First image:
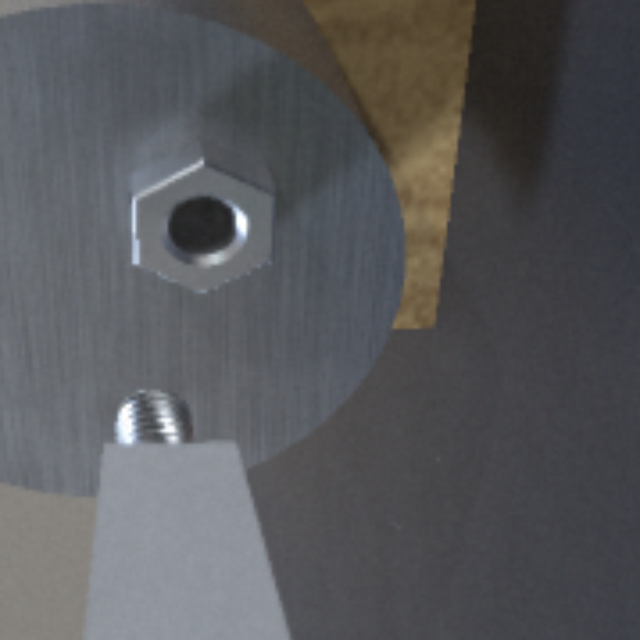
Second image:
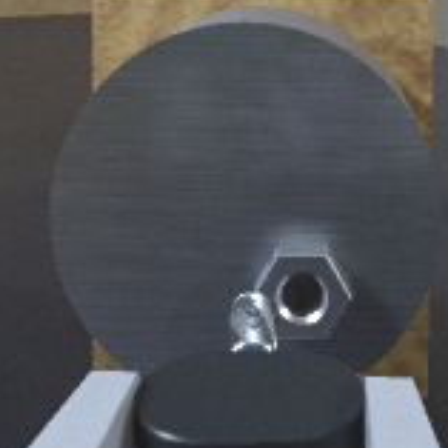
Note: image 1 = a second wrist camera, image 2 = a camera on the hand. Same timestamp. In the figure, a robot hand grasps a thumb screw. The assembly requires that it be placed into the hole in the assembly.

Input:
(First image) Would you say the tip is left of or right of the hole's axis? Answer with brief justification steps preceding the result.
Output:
Tip at [153, 417], hole at [203, 231]
Gap along the axis ≈ 22.8 mm
Pushed straight in, it lands at [145, 283]
Its miss has a component of 63.8 px left
Scale that way ≈ 8.09 px/mm
Offset = 63.8 / 8.09 = 7.9 mm
Answer: Left

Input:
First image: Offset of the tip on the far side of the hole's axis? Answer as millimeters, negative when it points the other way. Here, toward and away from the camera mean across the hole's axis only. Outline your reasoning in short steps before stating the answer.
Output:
The first image: tip at [153, 417], hole at [203, 231]
The second image: tip at [253, 313], hole at [302, 297]
Let g be the gap along the axis, d the offset away from the first image's camera, and s the offset to the right in the first image
s ≈ -7.9 mm
In the first image it looks 18.6 mm out along the axis: 0.58 g + 0.82 d + 0.04 s = 18.6
In the second image it looks -8.1 mm across the axis (right is positive): -0.99 d + 0.14 s = -8.1
Solving: g = 22.6 mm, d = 7.1 mm
Answer: 7.1
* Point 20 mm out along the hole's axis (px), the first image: [221, 341]
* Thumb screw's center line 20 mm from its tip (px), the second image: [251, 377]
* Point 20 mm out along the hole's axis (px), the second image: [298, 348]
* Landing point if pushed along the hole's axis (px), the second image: [264, 260]

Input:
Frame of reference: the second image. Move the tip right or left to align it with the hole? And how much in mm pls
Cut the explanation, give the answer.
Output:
Right, 8.5 mm
